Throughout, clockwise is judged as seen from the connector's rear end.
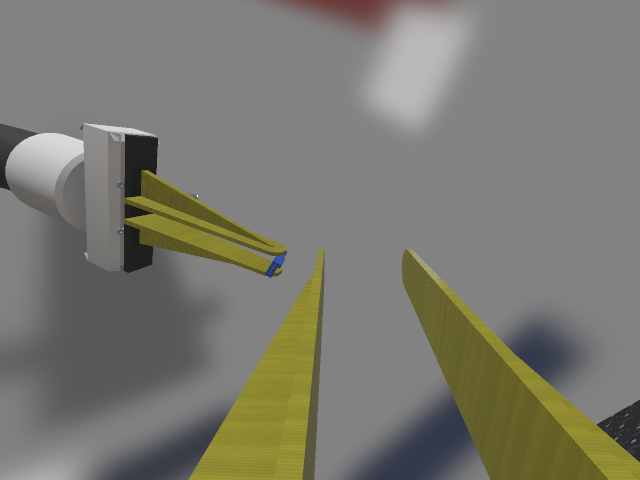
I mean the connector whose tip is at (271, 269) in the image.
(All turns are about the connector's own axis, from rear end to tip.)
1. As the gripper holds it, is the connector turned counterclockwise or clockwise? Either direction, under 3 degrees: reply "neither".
Counterclockwise
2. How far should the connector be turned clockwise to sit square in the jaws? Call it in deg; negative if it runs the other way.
+20
